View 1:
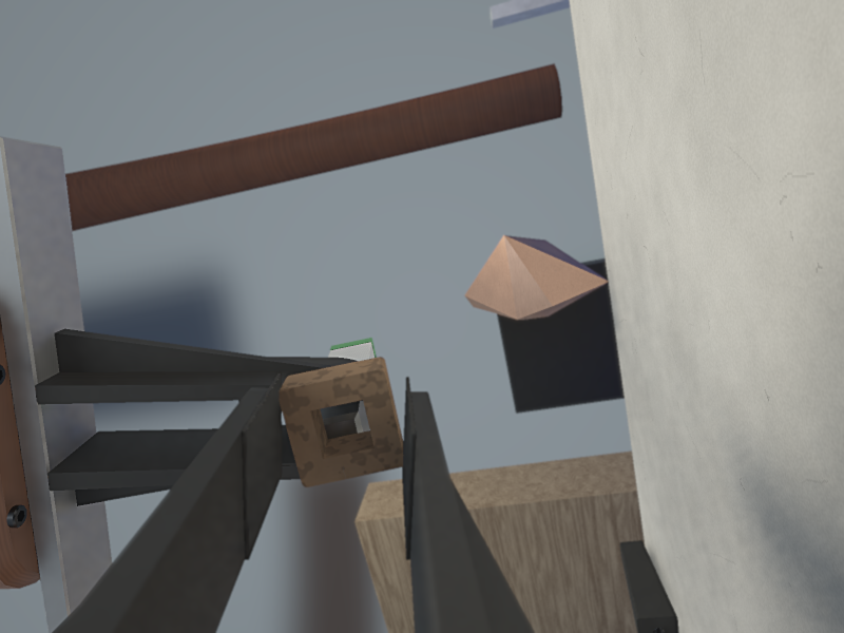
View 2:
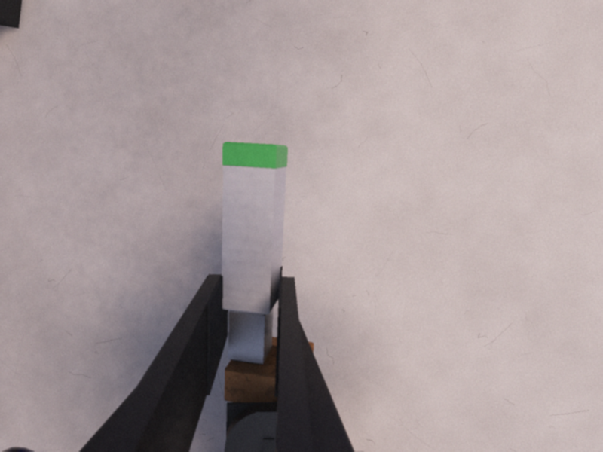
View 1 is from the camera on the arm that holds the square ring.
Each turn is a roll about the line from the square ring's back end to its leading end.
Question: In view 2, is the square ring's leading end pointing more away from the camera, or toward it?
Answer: toward
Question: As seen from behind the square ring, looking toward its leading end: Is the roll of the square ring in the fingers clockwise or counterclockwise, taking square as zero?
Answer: counterclockwise
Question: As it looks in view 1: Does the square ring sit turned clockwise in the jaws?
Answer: no
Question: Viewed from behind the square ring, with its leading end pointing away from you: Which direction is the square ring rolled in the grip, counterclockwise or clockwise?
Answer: counterclockwise
